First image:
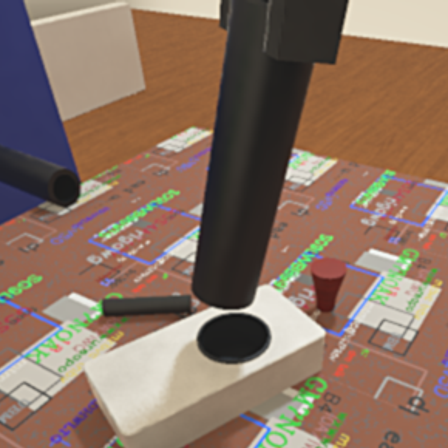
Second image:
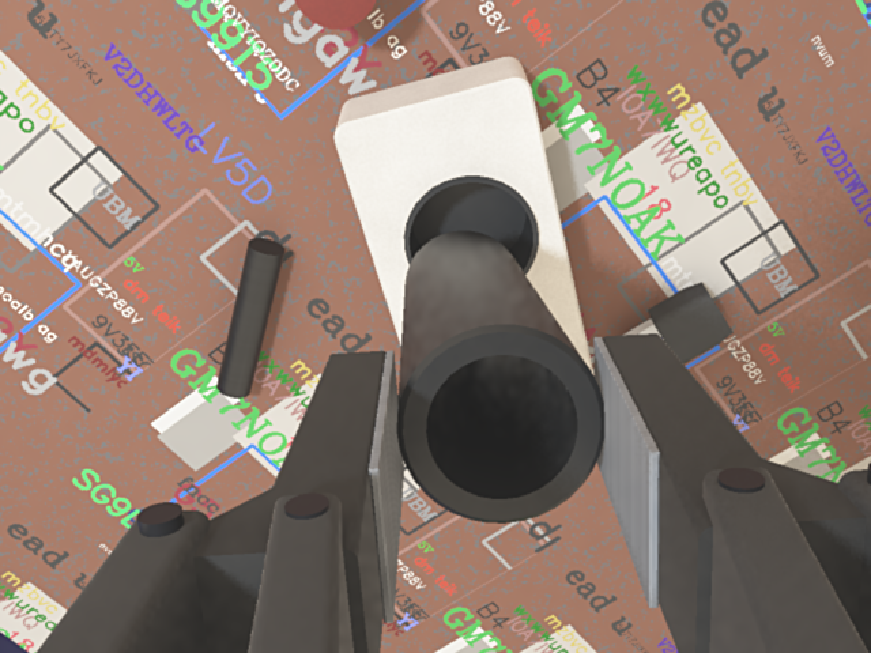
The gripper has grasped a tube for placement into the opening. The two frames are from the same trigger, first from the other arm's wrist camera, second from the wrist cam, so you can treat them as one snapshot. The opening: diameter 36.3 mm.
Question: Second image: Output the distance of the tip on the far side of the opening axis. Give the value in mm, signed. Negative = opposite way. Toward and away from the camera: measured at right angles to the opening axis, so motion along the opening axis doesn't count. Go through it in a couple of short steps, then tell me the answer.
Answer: The second image: tip at [463, 289], opening at [471, 241]
The first image: tip at [223, 291], opening at [234, 335]
Let g be the gap along the axis, d the offset away from the second image's camera, and s the offset to the right in the second image
s ≈ -3.6 mm
In the second image it looks 12.2 mm out along the axis: 0.39 g + 0.92 d + 0.02 s = 12.2
In the first image it looks 21.9 mm out along the axis: 0.74 g - 0.22 d - 0.63 s = 21.9
Solving: g = 27.1 mm, d = 1.9 mm
So: 1.9

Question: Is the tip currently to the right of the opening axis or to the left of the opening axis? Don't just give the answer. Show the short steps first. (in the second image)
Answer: Tip at [463, 289], opening at [471, 241]
Gap along the axis ≈ 26.9 mm
Pushed straight in, it lands at [459, 249]
Its miss has a component of 12.3 px to the left
Scale that way ≈ 3.43 px/mm
Offset = 12.3 / 3.43 = 3.6 mm
So: Left

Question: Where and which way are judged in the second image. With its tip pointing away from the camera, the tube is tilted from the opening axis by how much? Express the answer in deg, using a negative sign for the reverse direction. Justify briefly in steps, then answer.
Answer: Tip at [463, 289]
50 mm back along its center line: [475, 331]
If it were straight, that would be at [471, 387]
The difference has a component of 51.2 px nearer to the camera
At about 3.99 px/mm, that's 51.2 / 3.99 = 12.8 mm
Its rear end leans asin(12.8 / 50) = 15° that way, so its tip points further from the camera
So: 15
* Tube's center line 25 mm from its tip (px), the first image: [232, 245]
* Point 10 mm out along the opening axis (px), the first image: [232, 321]
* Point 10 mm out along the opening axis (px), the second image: [473, 255]
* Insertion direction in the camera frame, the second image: [-0.01, -0.47, 0.88]
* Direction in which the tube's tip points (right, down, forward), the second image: [-0.02, -0.22, 0.97]
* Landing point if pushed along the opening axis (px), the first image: [227, 332]

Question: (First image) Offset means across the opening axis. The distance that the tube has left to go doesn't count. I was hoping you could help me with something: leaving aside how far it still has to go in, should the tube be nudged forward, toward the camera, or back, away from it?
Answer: forward

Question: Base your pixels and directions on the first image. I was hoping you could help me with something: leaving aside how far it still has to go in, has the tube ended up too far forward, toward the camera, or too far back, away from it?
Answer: back
